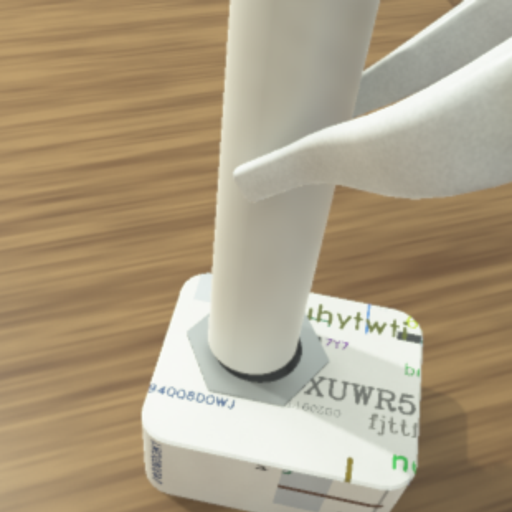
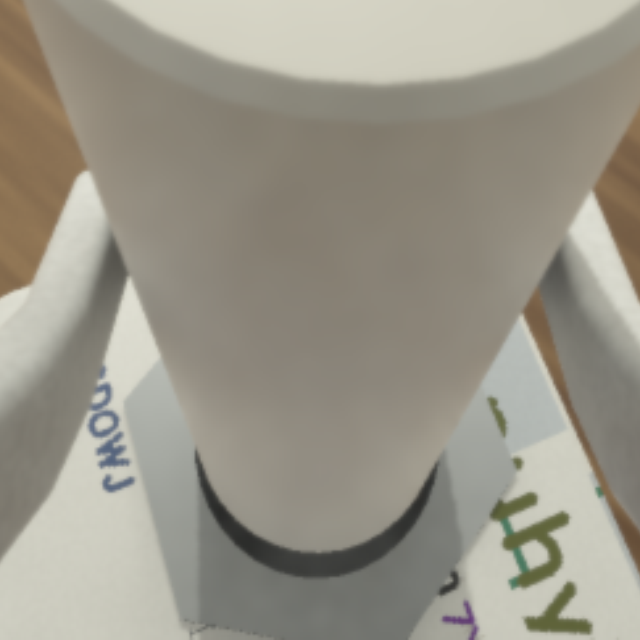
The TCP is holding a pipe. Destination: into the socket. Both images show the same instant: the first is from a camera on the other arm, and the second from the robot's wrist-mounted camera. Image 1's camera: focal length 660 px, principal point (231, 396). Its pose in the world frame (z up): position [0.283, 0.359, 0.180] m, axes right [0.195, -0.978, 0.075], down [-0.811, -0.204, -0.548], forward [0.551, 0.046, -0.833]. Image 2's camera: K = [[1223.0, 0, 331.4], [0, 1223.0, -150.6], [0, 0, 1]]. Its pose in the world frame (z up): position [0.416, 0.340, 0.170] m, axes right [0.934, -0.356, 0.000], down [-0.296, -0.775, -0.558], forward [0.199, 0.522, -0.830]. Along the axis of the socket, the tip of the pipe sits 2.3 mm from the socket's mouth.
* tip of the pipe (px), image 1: (252, 338)
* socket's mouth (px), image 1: (257, 345)
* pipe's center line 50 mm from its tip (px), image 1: (270, 222)
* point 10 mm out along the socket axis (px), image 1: (261, 327)
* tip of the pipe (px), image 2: (317, 412)
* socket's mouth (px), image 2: (317, 436)
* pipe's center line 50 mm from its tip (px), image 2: (325, 304)
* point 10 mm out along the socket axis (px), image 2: (316, 422)
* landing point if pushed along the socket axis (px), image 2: (317, 415)
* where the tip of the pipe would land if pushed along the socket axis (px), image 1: (252, 342)

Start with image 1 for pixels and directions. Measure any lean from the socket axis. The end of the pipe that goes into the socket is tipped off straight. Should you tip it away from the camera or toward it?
away

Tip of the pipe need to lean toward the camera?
No

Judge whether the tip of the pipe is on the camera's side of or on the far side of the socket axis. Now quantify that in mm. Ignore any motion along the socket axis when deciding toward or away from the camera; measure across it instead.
far side, 1.0 mm

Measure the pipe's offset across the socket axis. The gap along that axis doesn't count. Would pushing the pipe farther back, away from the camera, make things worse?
Yes
